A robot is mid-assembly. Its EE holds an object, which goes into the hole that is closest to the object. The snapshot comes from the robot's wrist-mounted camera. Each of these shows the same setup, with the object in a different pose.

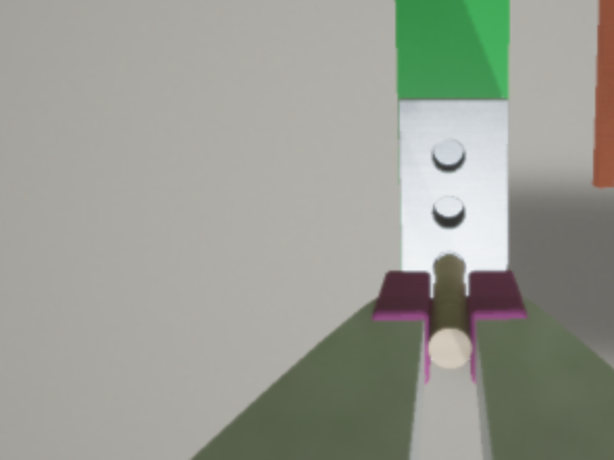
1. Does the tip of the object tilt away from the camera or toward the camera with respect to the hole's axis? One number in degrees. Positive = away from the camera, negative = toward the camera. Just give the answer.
0

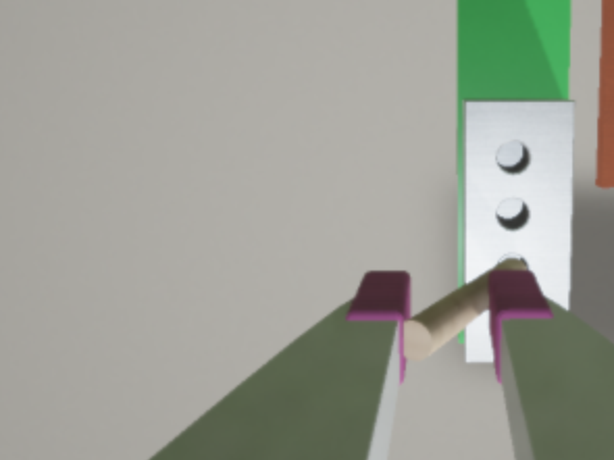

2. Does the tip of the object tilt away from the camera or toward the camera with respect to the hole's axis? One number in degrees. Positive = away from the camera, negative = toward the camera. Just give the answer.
9
